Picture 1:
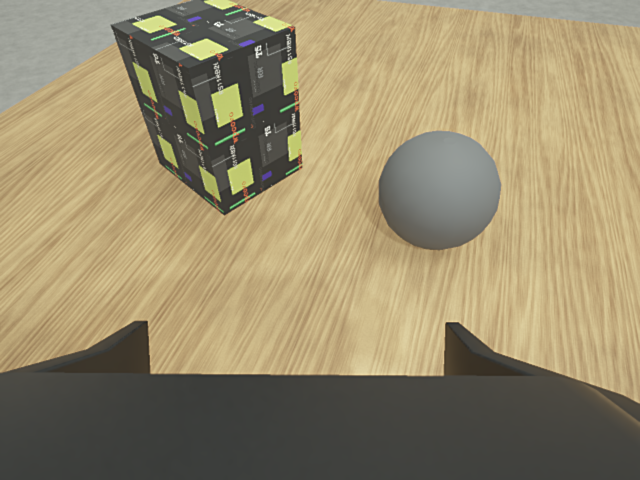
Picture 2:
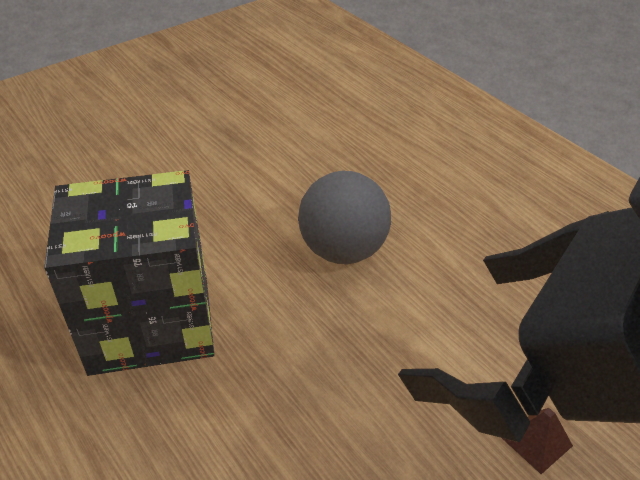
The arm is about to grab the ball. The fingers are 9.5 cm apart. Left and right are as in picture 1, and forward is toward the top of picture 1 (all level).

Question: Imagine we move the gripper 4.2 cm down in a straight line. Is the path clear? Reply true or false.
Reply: true
